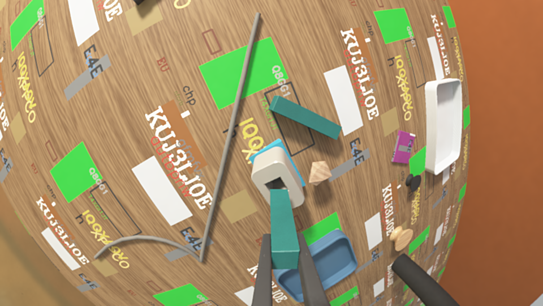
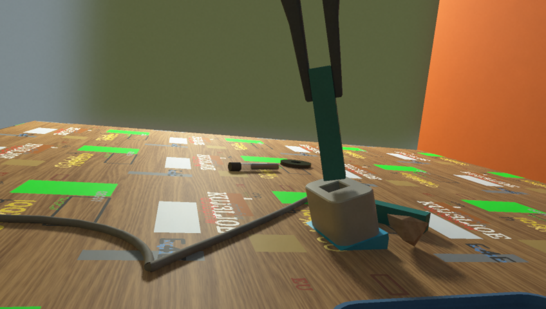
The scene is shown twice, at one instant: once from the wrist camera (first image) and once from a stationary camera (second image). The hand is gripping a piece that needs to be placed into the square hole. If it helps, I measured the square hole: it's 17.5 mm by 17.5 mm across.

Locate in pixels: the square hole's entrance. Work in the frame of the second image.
(334, 186)
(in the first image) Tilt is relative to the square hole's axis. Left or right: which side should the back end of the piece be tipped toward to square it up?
Left
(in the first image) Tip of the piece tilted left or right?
Left
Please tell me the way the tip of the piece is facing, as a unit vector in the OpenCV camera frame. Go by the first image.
[-0.02, -0.27, 0.96]
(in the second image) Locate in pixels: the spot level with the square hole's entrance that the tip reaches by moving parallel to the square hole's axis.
(336, 188)
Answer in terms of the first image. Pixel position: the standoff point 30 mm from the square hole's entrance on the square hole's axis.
(276, 206)
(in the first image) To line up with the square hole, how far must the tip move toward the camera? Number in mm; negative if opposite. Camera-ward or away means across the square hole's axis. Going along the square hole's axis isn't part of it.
+5.3
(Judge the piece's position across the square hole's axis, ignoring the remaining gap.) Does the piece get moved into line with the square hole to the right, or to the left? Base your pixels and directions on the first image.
left
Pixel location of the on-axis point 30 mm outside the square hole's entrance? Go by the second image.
(328, 150)
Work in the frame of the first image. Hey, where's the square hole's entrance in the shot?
(276, 187)
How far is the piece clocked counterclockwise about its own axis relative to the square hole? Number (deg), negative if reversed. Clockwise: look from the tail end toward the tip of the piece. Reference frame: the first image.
-29
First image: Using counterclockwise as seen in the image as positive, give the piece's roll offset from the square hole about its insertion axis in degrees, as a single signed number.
-29
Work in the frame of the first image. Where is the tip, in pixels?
(278, 196)
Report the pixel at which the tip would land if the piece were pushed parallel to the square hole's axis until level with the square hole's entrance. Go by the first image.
(278, 191)
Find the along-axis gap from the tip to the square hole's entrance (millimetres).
8.4 mm
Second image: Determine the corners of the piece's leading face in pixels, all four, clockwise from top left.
(325, 177), (345, 175), (345, 179), (324, 181)
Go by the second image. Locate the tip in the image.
(335, 178)
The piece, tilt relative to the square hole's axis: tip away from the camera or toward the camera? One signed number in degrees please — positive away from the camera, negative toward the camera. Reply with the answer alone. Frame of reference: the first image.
+8
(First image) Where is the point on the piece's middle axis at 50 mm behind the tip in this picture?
(281, 227)
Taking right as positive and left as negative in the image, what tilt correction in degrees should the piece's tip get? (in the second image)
2°
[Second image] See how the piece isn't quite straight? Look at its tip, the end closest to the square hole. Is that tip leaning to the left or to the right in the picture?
Left
